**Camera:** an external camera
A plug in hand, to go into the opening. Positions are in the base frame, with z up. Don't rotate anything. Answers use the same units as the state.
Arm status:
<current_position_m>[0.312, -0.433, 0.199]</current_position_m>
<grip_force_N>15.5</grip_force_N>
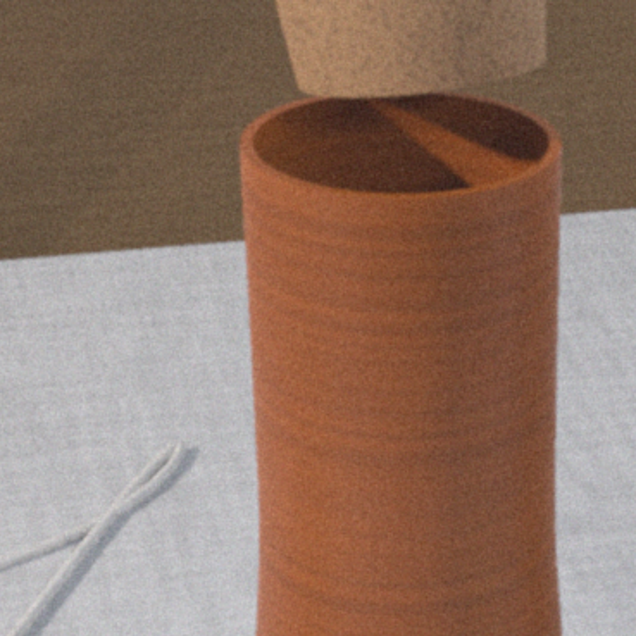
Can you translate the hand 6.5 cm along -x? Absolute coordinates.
[0.247, -0.433, 0.199]
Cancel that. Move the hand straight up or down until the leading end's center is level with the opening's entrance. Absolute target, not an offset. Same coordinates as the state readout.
[0.312, -0.433, 0.194]
